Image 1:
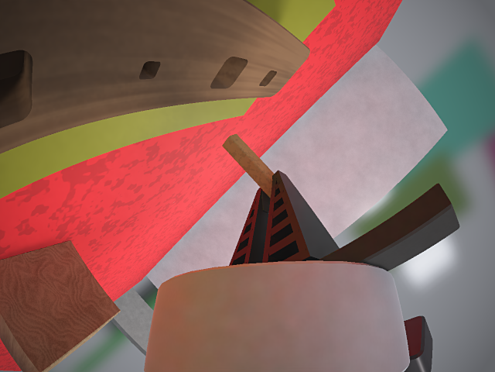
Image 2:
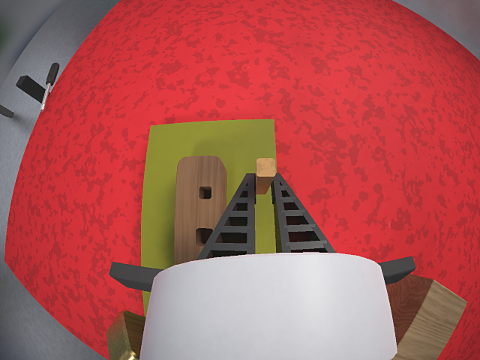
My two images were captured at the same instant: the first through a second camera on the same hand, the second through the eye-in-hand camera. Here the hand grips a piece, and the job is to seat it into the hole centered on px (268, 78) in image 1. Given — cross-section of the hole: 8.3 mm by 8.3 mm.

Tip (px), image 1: (229, 139)
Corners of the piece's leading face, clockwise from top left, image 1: (229, 135), (237, 133), (229, 143), (221, 146)
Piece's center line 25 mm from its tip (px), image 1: (264, 177)
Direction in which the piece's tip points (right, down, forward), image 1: [-0.67, -0.73, 0.07]
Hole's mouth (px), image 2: (205, 192)
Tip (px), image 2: (260, 188)
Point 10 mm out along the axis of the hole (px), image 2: (201, 190)
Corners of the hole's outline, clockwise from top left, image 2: (199, 186), (211, 186), (211, 199), (198, 199)
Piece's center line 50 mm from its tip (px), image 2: (265, 168)
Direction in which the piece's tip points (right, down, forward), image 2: [0.06, 0.20, 0.98]
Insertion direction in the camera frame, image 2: [0.06, 0.21, 0.98]
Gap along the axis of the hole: 2.4 mm
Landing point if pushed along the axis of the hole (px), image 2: (260, 189)
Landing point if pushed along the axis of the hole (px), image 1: (226, 136)
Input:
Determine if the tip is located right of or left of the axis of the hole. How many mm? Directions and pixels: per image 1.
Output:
Left, 31.9 mm
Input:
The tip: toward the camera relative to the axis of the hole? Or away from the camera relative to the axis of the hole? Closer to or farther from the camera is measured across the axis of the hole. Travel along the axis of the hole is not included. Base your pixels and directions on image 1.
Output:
Away
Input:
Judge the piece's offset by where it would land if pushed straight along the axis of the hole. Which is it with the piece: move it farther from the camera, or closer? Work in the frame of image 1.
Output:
Move it closer to the camera, 15.6 mm.
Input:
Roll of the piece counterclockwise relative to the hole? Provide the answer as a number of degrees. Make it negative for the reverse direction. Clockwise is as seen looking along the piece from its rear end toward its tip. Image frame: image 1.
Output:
0
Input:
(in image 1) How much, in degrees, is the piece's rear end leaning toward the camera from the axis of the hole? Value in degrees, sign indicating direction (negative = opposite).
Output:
0
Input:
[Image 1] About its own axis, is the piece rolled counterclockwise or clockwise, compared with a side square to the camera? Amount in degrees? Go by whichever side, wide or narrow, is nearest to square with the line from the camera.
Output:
Hard to tell from this view: somewhere between 20 degrees counterclockwise and 52 degrees counterclockwise. I'd look again from closer, or from another side.
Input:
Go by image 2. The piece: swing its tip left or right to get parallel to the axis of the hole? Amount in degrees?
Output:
0 degrees
